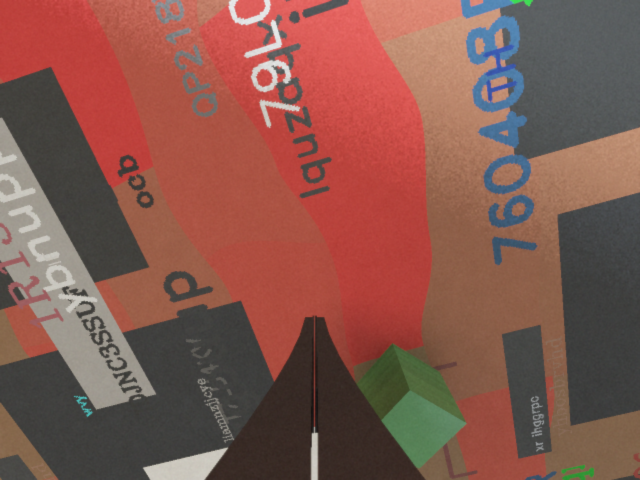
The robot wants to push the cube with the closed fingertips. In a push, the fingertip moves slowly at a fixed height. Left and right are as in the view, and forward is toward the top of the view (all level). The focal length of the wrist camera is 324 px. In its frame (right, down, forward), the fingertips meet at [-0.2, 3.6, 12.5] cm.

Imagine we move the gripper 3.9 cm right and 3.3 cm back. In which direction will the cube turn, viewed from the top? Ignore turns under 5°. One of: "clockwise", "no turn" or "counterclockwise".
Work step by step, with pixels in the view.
The push goes from [314, 333] to [407, 401].
In the view, it goes mostly right.
The center of mass is at [405, 402]. Projected to the push's height, it's at [410, 417].
The push's line passes above the center of mass.
Pushing right, above the center of mass, turns it clockwise.
Answer: clockwise
